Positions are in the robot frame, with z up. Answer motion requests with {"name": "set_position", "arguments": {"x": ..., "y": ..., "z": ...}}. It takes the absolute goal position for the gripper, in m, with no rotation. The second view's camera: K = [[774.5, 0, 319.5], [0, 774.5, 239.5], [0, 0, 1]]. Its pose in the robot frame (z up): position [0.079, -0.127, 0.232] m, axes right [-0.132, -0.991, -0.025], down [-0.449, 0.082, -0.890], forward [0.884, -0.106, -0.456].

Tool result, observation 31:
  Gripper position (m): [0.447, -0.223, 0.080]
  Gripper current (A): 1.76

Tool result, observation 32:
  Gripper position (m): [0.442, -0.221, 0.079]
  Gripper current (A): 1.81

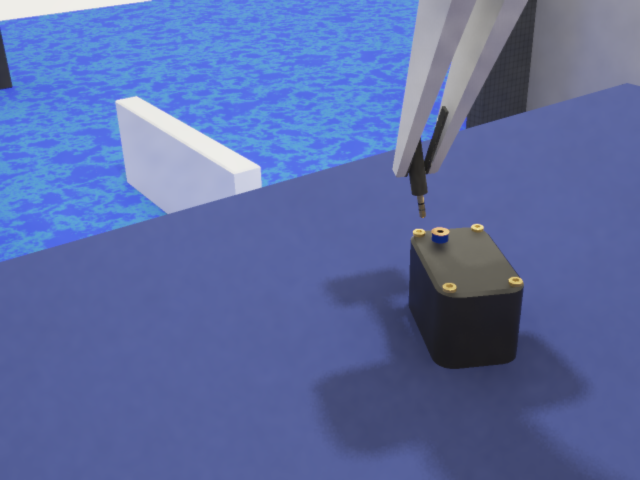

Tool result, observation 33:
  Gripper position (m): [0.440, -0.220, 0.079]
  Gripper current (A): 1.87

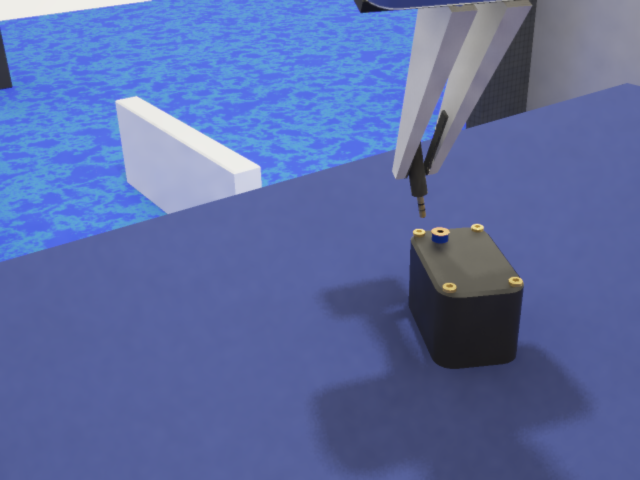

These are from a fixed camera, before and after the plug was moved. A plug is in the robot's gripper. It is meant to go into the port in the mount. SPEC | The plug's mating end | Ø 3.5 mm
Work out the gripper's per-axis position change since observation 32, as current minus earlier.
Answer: [-0.002, 0.001, 0.000]

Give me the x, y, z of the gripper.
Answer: [0.440, -0.220, 0.079]

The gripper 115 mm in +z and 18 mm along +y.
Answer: {"name": "set_position", "arguments": {"x": 0.440, "y": -0.202, "z": 0.194}}
